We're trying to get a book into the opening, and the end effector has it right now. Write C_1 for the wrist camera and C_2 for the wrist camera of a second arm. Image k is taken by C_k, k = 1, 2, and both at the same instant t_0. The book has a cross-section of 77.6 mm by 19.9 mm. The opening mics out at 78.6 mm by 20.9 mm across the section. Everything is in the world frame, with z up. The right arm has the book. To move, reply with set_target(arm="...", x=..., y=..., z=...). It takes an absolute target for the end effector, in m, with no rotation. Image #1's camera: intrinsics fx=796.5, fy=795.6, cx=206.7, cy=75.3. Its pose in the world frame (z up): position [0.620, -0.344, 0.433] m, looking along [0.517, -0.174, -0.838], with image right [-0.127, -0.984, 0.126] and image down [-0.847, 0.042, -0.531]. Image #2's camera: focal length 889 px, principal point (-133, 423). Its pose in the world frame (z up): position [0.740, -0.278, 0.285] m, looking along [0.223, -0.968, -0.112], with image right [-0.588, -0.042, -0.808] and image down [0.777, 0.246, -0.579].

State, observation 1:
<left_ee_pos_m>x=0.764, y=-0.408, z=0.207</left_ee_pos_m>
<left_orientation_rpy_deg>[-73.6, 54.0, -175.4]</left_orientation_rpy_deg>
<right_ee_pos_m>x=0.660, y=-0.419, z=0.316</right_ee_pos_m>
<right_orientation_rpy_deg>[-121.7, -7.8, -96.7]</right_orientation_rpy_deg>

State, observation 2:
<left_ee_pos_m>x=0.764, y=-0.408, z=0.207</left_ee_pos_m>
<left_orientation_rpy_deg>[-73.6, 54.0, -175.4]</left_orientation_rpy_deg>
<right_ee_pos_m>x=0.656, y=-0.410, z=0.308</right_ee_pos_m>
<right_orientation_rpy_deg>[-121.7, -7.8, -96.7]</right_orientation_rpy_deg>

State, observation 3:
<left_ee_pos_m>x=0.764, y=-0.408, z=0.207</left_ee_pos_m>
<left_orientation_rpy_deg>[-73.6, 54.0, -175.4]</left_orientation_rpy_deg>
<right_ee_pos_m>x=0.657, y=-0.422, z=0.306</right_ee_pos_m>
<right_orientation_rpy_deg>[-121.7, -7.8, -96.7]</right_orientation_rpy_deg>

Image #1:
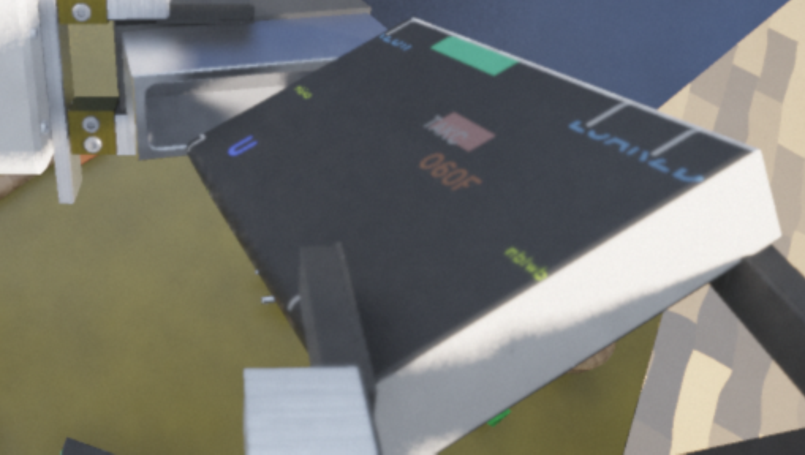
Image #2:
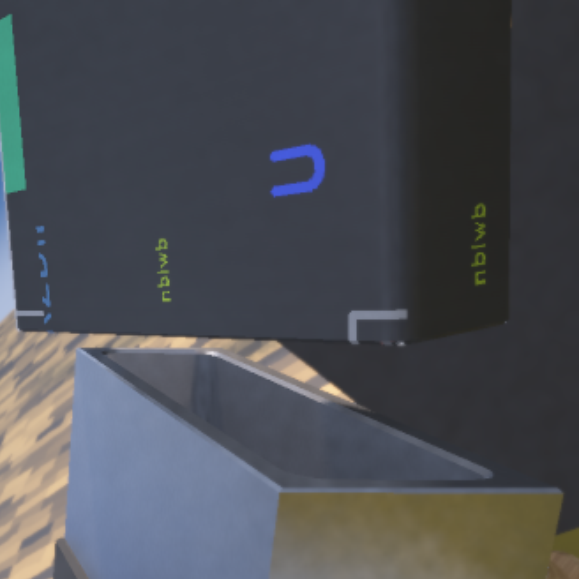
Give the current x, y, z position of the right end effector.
x=0.657, y=-0.422, z=0.306
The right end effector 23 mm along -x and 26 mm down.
set_target(arm="right", x=0.634, y=-0.422, z=0.280)
